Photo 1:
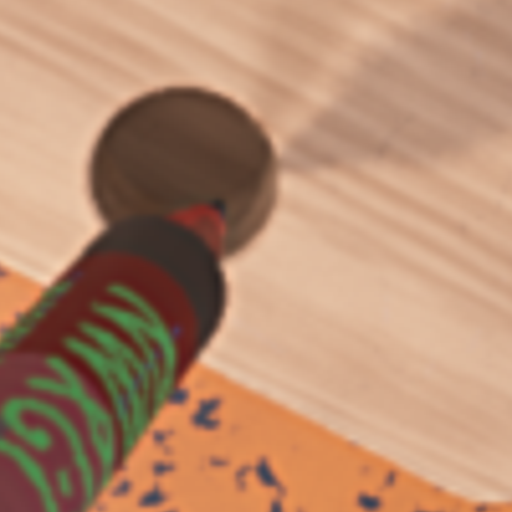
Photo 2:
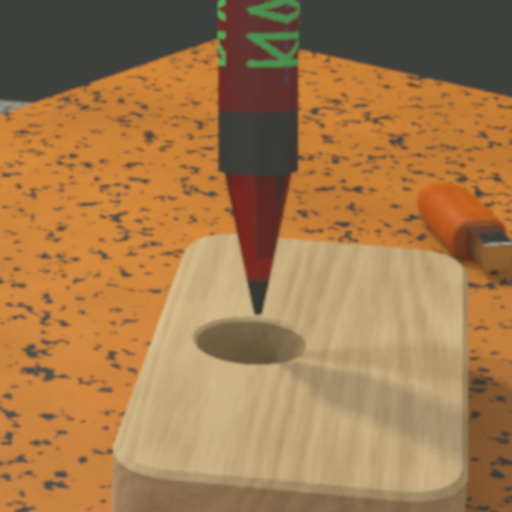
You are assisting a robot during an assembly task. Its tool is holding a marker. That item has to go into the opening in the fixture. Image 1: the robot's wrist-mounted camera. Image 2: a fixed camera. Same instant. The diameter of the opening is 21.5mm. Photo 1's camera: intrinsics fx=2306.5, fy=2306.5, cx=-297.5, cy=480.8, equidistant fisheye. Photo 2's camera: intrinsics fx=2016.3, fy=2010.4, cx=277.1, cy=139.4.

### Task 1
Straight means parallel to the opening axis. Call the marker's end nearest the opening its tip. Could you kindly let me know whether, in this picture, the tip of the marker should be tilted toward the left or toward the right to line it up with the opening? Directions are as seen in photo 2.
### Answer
The tip should be tilted toward the left.
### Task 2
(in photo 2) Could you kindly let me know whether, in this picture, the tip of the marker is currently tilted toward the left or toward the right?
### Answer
The tip is tilted toward the right.
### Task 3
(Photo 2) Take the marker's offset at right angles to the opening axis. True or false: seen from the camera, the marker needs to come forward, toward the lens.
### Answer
False
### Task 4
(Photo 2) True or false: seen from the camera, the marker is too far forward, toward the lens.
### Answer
True
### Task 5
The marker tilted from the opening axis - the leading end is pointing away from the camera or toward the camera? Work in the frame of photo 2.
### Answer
Toward
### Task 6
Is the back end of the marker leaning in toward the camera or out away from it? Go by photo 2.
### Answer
away
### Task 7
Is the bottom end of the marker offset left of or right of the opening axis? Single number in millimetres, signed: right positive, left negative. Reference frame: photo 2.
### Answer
1.0
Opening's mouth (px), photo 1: (184, 180)
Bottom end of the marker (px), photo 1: (219, 207)
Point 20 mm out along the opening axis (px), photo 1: (179, 241)
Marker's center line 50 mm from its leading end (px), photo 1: (88, 367)
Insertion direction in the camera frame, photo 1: [0.22, -0.44, 0.87]
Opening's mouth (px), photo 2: (251, 340)
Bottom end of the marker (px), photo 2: (258, 314)
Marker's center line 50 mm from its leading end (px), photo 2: (258, 55)
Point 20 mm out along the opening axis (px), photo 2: (256, 244)
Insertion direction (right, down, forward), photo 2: [-0.06, 0.95, 0.32]
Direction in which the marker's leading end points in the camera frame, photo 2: [0.00, 0.99, 0.10]
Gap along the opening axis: 7.2 mm
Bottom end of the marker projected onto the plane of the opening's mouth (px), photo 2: (256, 348)
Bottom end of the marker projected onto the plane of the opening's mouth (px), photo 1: (219, 185)
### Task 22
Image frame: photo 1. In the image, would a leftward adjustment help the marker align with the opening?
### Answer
Yes
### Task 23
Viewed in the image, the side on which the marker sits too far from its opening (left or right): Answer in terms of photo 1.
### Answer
Right
